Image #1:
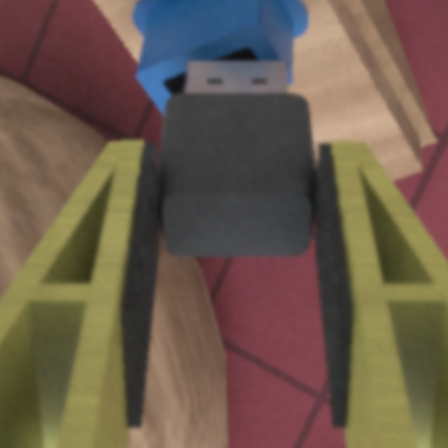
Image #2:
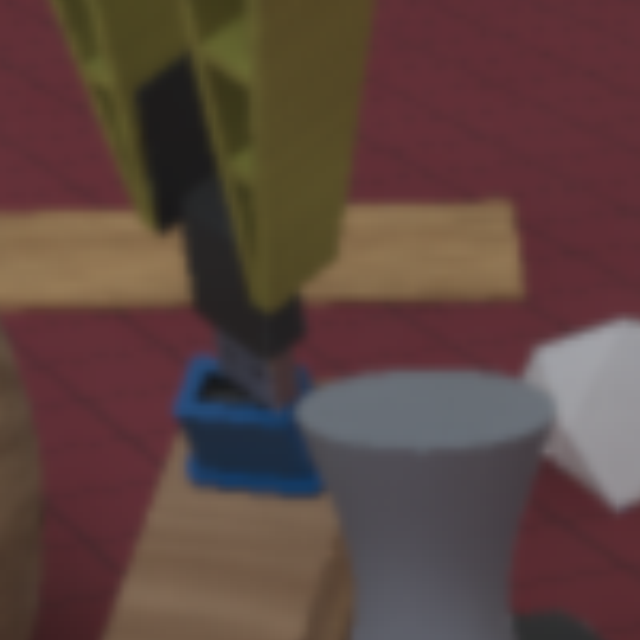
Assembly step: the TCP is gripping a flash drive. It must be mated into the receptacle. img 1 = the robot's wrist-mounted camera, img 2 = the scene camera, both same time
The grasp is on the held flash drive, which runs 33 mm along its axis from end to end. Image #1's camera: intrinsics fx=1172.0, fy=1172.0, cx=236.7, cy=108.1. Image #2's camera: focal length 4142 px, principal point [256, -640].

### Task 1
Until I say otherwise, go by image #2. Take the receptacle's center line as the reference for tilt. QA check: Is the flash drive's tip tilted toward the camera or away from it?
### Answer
The tip is tilted 2° toward the camera.
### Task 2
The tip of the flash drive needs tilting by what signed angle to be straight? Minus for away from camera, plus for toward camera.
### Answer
-2°
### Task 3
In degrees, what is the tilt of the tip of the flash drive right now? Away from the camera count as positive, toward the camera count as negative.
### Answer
-2°
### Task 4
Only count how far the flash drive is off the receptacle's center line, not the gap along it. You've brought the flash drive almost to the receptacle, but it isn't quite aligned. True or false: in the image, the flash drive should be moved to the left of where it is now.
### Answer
True
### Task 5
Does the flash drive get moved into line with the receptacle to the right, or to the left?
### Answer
left
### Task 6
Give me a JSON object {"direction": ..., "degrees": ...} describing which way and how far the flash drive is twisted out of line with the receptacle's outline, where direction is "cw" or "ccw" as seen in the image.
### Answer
{"direction": "cw", "degrees": 28}
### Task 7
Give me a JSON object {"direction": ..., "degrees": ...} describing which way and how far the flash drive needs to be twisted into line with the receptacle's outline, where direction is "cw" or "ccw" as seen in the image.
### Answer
{"direction": "ccw", "degrees": 28}
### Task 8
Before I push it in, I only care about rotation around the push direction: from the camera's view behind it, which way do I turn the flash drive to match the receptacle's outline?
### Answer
Counterclockwise
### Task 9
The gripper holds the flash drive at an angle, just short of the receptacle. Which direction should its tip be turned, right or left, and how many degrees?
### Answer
Right, 10 degrees
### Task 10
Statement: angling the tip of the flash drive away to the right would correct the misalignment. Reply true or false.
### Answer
true
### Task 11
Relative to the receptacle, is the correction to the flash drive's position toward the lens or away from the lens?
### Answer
Away from the lens
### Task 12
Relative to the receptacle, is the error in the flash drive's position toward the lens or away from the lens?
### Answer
Toward the lens
